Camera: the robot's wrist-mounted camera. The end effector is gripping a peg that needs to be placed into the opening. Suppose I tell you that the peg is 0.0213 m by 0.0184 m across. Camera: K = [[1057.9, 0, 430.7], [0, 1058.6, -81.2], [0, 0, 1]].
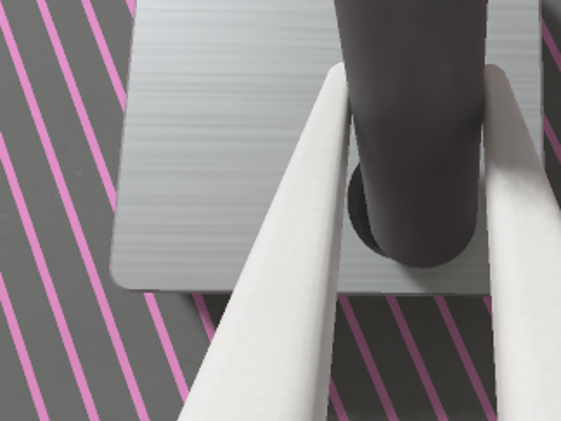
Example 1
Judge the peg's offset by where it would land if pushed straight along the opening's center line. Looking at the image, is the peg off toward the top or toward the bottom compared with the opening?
It's off toward the bottom of the image.
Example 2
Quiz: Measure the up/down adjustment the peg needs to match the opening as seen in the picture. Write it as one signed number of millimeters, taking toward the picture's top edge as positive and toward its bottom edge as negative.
+2.8 mm
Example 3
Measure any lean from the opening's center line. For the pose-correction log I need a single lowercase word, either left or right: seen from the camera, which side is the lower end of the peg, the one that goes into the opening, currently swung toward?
right
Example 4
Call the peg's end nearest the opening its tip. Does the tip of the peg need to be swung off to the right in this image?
No.
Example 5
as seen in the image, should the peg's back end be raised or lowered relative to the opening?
it should be lowered.
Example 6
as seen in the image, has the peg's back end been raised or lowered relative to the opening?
it's been raised.
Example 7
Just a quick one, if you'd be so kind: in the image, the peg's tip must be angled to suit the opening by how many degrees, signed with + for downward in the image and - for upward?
-20°
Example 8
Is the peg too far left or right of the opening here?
right
